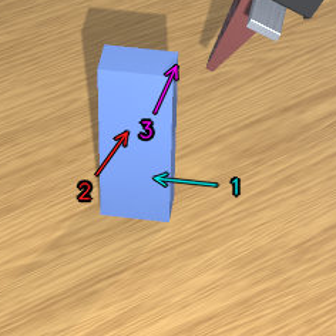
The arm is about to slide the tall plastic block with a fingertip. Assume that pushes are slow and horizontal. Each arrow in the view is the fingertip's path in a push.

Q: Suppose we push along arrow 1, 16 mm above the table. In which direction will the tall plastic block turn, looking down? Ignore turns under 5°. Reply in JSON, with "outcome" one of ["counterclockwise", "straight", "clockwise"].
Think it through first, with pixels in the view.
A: The push goes from (216, 185) to (155, 178).
In the view, it goes mostly left.
The center of mass is at (137, 136). Projected to the push's height, it's at (137, 187).
The push's line passes above the center of mass.
Pushing left, above the center of mass, turns it counterclockwise.
Answer: {"outcome": "counterclockwise"}
